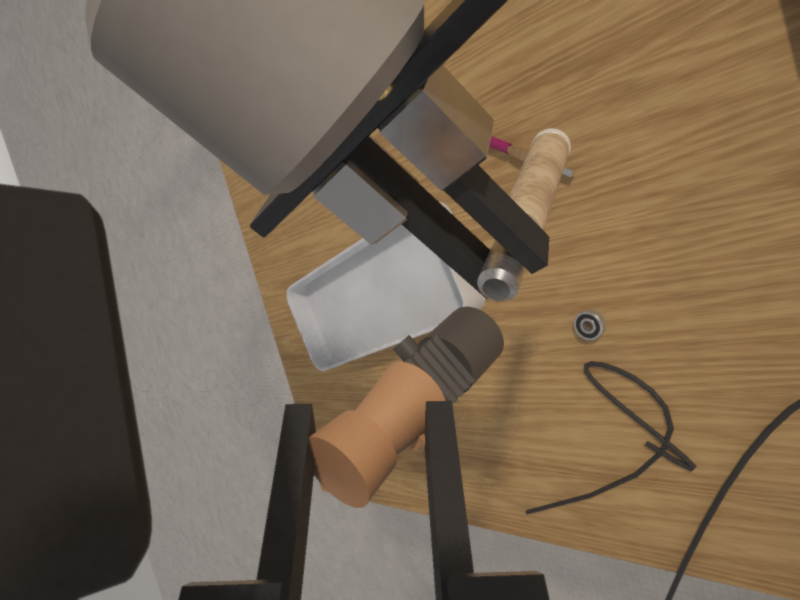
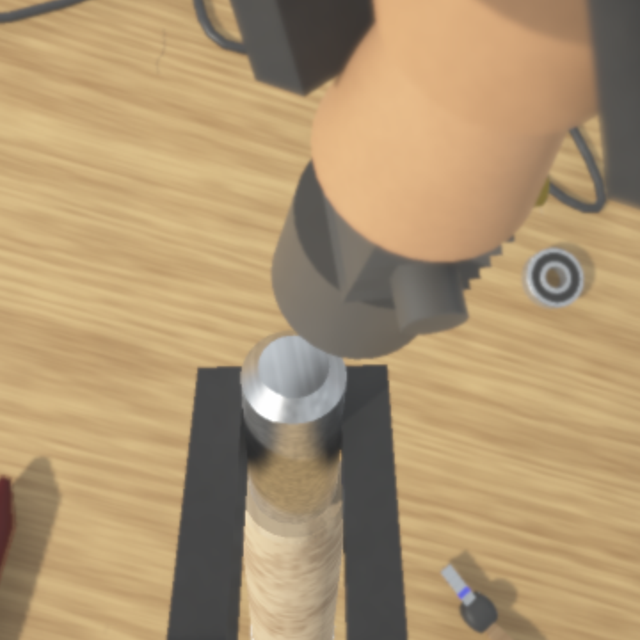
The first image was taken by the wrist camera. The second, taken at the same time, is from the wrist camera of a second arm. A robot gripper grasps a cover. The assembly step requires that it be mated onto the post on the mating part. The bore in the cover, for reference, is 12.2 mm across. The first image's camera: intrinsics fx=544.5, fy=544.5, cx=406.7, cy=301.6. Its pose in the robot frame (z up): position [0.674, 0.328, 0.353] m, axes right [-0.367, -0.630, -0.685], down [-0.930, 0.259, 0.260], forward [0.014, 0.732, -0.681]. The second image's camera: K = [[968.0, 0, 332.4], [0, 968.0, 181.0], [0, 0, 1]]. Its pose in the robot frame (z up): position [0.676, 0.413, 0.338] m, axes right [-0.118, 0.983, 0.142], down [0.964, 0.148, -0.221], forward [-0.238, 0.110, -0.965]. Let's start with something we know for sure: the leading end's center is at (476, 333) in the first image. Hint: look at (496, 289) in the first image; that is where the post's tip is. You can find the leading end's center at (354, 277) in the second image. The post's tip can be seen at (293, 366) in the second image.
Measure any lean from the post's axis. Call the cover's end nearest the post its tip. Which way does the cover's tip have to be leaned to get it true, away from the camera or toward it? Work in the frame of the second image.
Toward
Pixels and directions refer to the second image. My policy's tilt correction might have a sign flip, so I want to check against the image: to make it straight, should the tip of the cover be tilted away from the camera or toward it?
The tip should be tilted toward the camera.
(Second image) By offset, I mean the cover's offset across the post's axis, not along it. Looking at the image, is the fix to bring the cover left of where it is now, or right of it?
The fix is to bring it left.
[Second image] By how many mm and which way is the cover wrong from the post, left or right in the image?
6.1 mm right
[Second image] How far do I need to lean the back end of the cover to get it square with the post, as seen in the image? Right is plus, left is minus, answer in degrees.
-9°
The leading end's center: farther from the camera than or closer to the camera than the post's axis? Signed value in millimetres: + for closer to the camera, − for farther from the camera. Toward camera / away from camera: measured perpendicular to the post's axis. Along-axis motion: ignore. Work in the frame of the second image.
-3.5
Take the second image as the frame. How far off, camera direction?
3.5 mm too far from the camera.
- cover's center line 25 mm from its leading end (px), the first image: (424, 385)
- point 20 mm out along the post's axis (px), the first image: (478, 335)
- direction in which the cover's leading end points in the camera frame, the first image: [0.59, -0.46, 0.66]
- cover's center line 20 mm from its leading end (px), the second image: (400, 198)
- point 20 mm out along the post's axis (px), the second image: (294, 260)
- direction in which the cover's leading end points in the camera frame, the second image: [-0.18, 0.43, 0.89]
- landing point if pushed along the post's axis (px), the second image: (349, 341)
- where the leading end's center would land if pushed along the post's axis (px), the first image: (487, 305)
